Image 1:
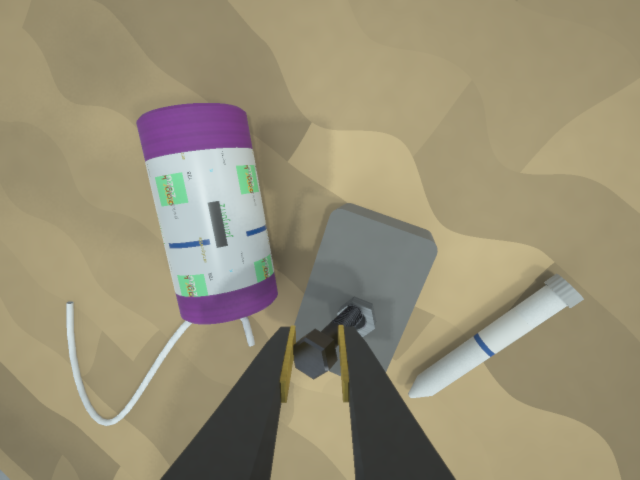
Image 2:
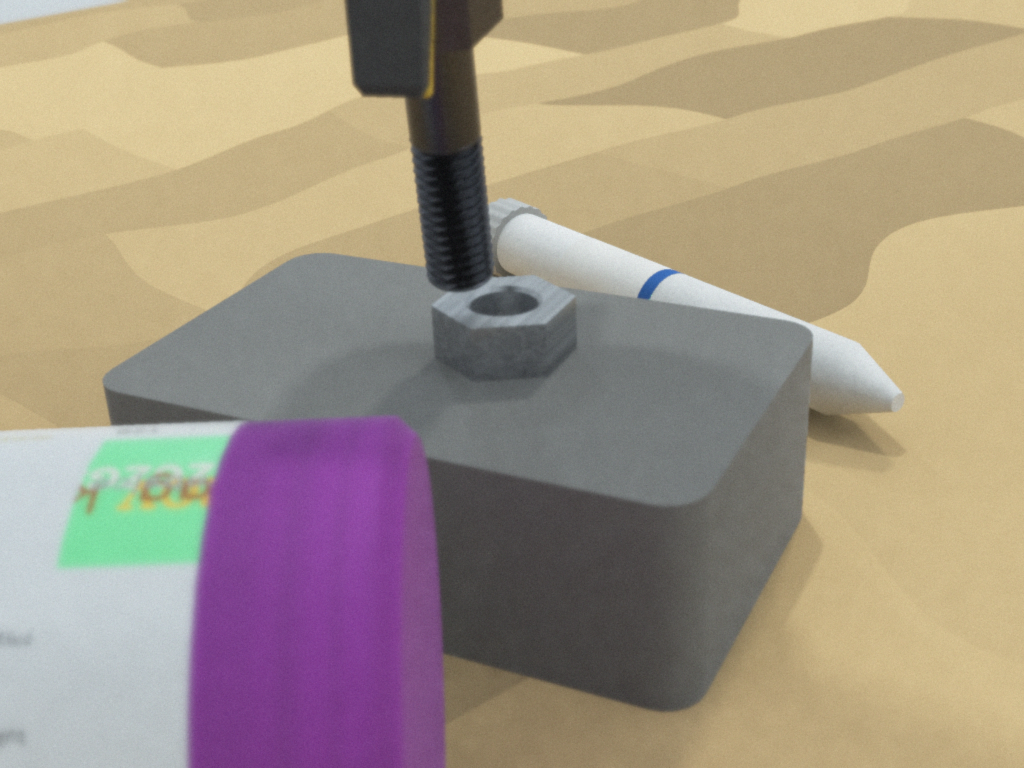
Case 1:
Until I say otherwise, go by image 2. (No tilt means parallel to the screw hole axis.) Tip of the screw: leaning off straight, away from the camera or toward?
Away
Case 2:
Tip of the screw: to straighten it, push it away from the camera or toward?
Toward
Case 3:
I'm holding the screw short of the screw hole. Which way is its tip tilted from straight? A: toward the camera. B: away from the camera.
B
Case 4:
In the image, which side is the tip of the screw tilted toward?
Right
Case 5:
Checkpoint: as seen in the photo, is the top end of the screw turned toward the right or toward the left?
left
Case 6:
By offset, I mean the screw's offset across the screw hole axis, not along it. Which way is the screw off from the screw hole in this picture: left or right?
left
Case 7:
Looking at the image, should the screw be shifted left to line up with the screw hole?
No
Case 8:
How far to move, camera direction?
0.6 mm toward the camera.
